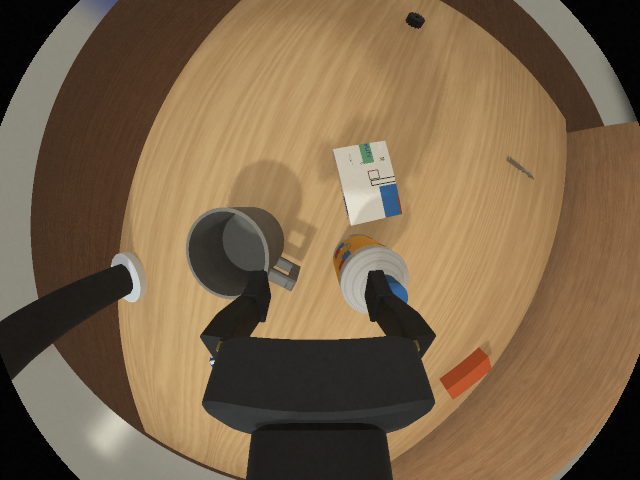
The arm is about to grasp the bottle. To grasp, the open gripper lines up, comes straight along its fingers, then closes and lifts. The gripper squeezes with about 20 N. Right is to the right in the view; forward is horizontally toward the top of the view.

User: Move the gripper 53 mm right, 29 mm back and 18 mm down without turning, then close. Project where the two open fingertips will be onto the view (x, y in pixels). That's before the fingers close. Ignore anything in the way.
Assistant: [347, 312] and [420, 306]

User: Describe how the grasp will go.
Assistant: It's held firmly, and lifts cleanly.

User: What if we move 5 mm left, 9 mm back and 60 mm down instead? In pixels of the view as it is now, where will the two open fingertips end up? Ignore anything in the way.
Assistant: [278, 270] and [345, 270]

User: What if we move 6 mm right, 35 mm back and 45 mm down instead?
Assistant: [290, 303] and [359, 302]
